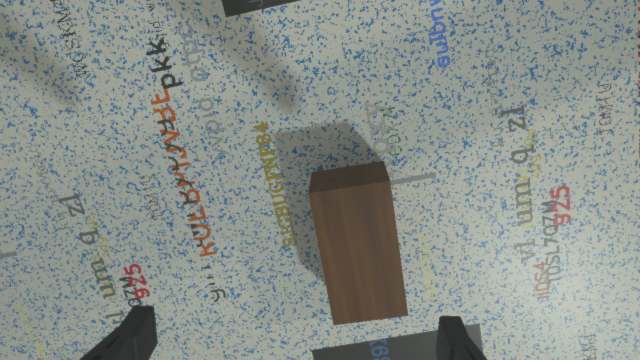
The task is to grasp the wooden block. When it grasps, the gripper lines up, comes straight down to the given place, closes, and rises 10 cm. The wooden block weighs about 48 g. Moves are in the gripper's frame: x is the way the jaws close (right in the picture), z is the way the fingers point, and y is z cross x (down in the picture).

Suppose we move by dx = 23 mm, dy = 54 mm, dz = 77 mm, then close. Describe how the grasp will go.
The fingers miss it, and close on air.

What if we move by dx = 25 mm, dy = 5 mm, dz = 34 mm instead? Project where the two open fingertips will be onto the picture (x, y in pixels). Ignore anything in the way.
(249, 287) and (482, 295)

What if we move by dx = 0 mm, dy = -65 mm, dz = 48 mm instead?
(185, 106) and (428, 112)

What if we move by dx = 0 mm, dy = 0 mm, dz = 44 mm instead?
(193, 261) and (415, 268)
